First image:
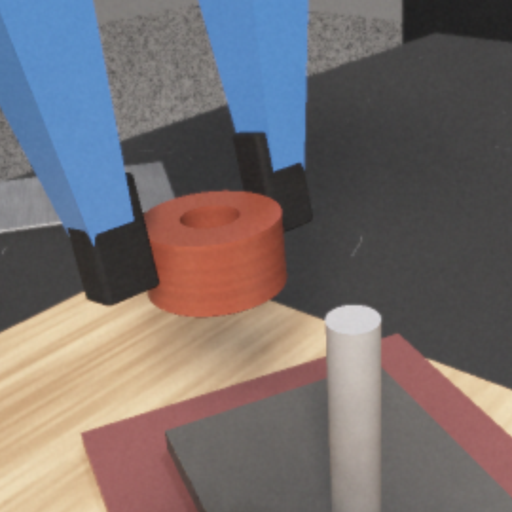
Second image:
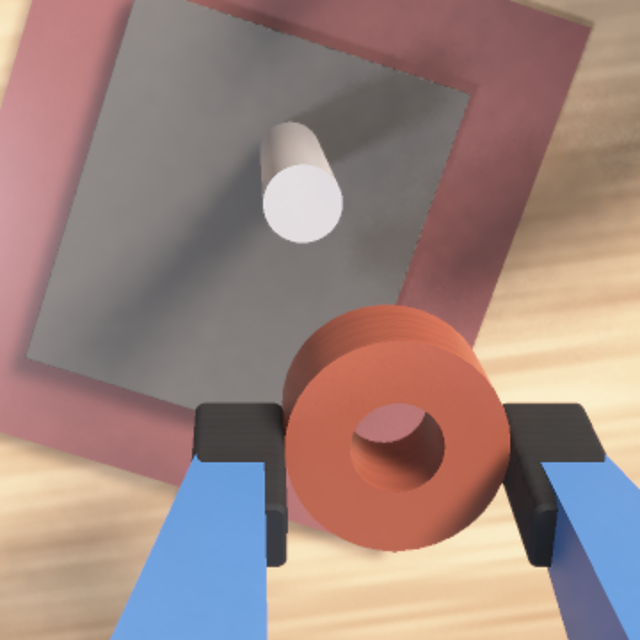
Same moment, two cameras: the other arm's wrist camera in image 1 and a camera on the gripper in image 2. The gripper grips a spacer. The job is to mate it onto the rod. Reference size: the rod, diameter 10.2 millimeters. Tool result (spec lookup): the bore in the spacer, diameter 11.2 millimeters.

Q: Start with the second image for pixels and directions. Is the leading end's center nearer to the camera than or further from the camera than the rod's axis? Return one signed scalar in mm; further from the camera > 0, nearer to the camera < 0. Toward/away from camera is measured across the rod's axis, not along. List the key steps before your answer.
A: The second image: leading end at [384, 402], rod at [302, 203]
The first image: leading end at [217, 283], rod at [353, 319]
Let g be the gap along the axis, d the offset away from the second image's camera, and s the offset to the right in the second image
s ≈ 2.7 mm
In the second image it looks 27.6 mm out along the axis: 0.19 g + 0.98 d - 0.05 s = 27.6
In the first image it looks 7.3 mm out along the axis: 0.85 g + 0.24 d - 0.46 s = 7.3
Solving: g = 2.2 mm, d = 27.9 mm
=> +27.9
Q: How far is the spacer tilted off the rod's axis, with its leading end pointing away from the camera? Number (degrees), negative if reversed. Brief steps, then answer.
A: If it were straight, the spacer would be seen about 21° from end-on
It's seen about 23° from end-on
Its rear end leans 23 - 21 = 2° further from the camera, so its leading end points nearer to the camera
=> -2
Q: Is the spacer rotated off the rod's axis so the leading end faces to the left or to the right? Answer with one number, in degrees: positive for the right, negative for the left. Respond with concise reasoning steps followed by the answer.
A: Leading end at [384, 402]
10 mm back along its center line: [393, 434]
If it were straight, that would be at [393, 431]
The difference has a component of 1.0 px to the left
At about 8.25 px/mm, that's 1.0 / 8.25 = 0.1 mm
Its rear end leans asin(0.1 / 10) = 1° that way, so its leading end points to the right
=> +1
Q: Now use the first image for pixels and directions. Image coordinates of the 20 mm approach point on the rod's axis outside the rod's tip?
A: [351, 219]
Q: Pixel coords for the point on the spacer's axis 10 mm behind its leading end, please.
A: [212, 236]
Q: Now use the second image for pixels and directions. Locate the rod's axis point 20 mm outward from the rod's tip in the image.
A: [310, 236]
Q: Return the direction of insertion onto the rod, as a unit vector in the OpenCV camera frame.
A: [0.00, -0.16, 0.99]
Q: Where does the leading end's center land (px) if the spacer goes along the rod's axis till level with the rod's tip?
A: [382, 396]
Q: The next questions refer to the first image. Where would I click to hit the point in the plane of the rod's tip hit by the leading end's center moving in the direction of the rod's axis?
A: [218, 293]
